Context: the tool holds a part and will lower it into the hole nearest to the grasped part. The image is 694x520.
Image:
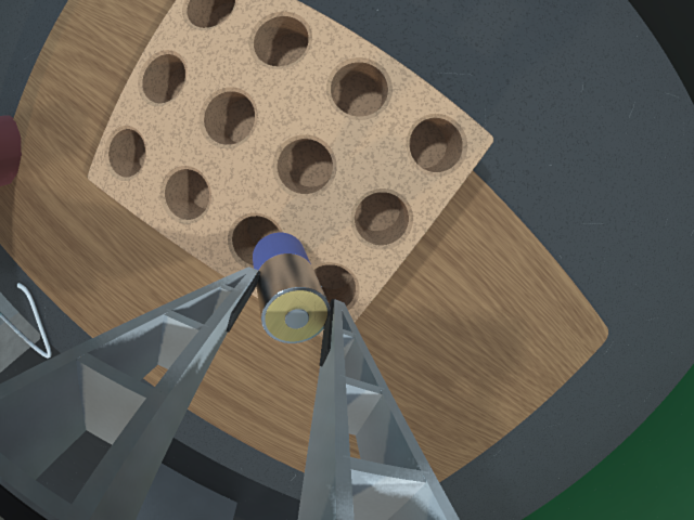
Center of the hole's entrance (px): [255, 242]
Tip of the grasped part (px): [278, 256]
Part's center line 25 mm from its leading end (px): [286, 282]
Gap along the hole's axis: 13.2 mm
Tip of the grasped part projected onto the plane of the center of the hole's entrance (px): [283, 248]
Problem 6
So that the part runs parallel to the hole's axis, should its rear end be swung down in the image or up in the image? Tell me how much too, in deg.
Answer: 9° up
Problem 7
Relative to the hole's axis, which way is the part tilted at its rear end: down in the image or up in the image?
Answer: Down
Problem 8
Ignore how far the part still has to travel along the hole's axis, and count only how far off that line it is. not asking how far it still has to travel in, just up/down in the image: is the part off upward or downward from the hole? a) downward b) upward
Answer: a
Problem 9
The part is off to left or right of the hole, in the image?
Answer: Right
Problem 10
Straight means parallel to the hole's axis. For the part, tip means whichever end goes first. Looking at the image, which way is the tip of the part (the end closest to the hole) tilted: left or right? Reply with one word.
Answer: left
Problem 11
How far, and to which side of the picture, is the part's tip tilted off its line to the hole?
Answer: 18° to the left
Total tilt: 20°
